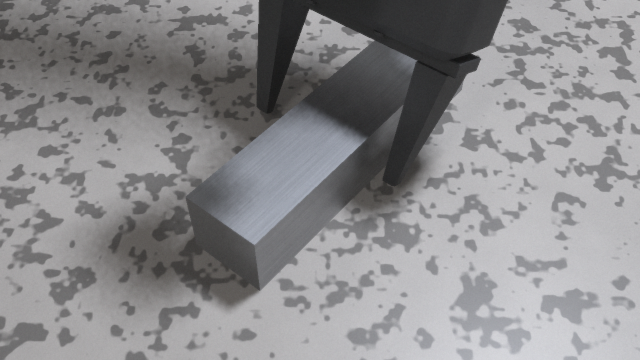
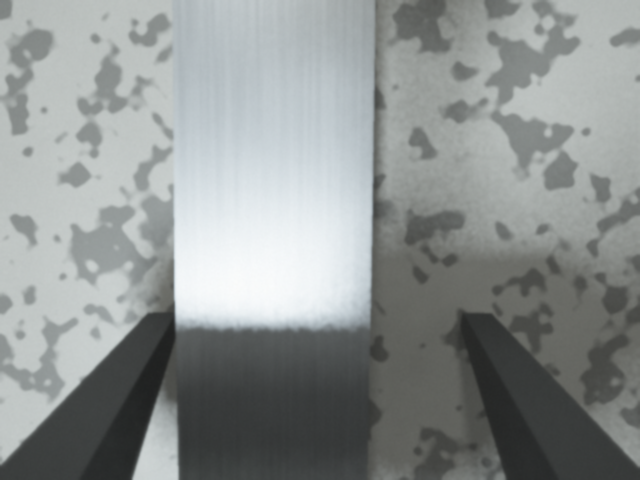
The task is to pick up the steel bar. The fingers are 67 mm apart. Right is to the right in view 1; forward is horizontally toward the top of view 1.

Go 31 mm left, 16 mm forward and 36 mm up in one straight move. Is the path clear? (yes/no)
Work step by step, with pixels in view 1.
Path of the gripper's tip: [324, 144] to [253, 61]
Height above the table: 6 mm to 42 mm
After 10 mm, a finger hits the steel bar at [393, 114].
Answer: no
